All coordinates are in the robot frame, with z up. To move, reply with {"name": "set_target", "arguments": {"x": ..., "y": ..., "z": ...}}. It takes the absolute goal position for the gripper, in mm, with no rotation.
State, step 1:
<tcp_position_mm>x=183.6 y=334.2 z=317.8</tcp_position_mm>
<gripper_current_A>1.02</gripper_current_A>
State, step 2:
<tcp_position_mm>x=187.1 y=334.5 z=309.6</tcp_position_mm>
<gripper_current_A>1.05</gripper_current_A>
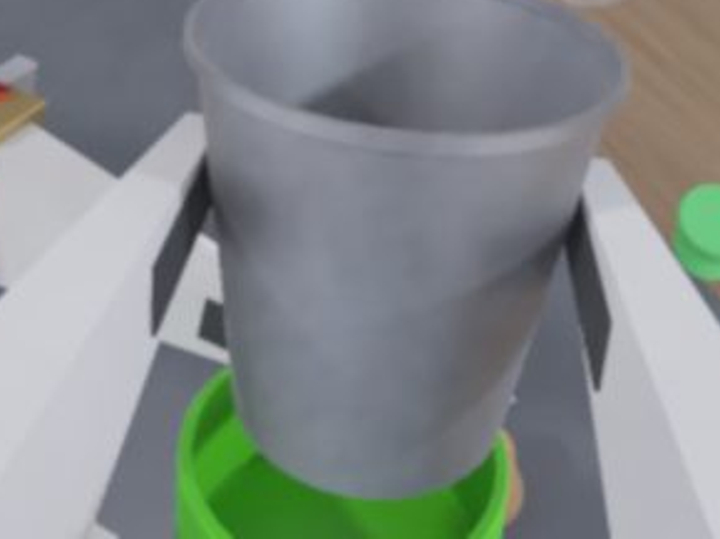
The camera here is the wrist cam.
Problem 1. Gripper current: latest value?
1.05 A
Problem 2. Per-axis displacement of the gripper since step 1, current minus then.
x=3.5 y=0.3 z=-8.2
